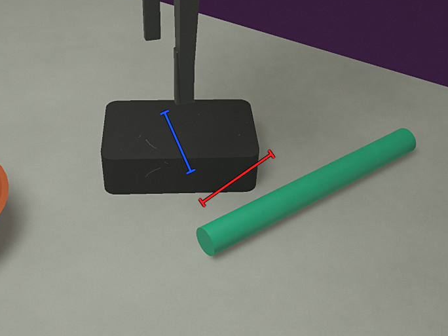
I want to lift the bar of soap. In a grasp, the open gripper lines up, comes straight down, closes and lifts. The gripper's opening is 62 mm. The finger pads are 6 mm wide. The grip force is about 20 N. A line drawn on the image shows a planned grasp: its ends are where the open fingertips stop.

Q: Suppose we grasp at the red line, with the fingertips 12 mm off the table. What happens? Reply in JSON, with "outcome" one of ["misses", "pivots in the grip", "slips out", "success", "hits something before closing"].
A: {"outcome": "slips out"}
